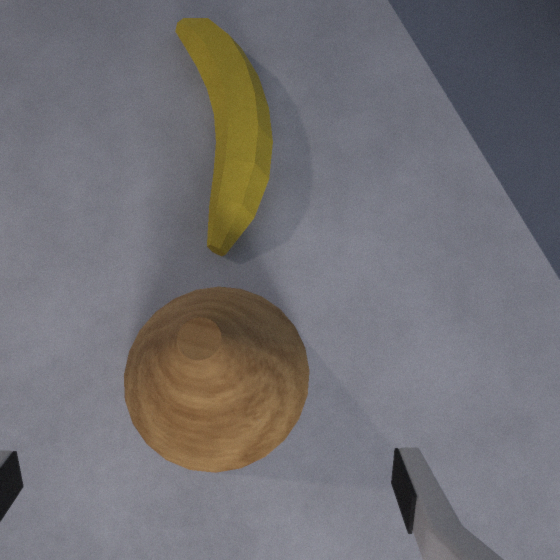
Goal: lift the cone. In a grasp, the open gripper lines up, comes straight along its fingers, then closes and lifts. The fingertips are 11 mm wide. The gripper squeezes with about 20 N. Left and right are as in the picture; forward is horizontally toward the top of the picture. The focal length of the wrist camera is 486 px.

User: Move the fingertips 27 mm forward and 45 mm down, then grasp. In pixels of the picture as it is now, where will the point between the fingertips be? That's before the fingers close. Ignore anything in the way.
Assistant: [227, 389]

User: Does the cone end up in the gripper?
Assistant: No
